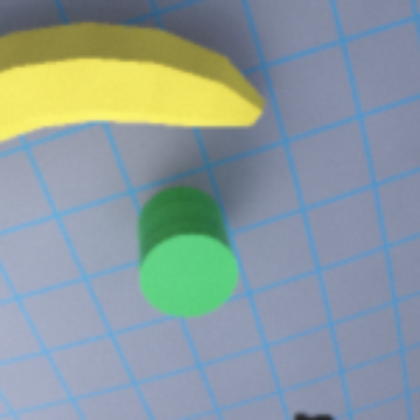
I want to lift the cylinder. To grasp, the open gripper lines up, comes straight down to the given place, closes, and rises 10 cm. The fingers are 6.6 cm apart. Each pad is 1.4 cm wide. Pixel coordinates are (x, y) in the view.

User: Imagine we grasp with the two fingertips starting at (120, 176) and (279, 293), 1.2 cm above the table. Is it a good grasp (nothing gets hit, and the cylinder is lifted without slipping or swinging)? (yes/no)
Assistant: yes
